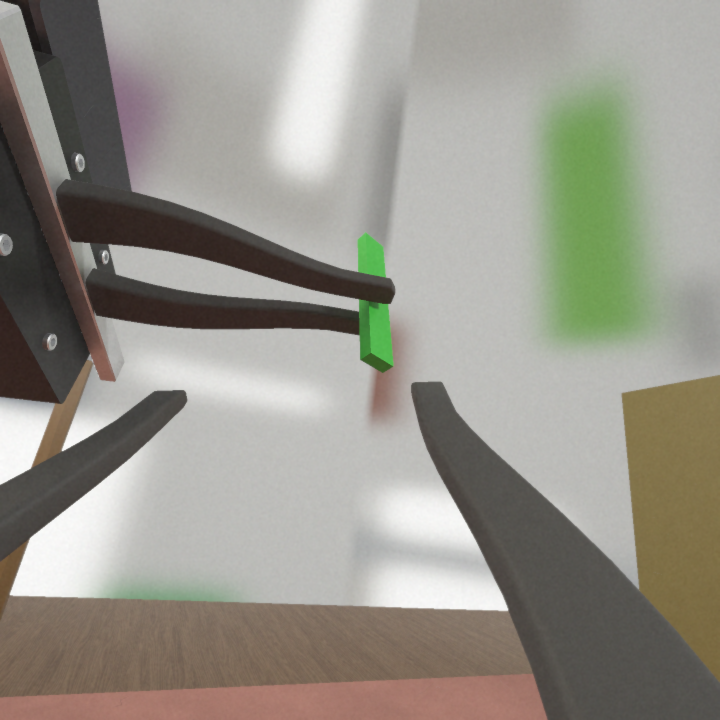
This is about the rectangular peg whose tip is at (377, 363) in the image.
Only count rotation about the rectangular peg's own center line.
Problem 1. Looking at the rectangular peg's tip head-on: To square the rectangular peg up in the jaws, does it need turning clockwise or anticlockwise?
Anticlockwise
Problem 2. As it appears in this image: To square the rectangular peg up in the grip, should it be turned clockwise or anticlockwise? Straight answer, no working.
Anticlockwise
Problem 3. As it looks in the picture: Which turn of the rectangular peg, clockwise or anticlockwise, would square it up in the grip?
Anticlockwise
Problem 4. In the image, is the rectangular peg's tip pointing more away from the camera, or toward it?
Toward
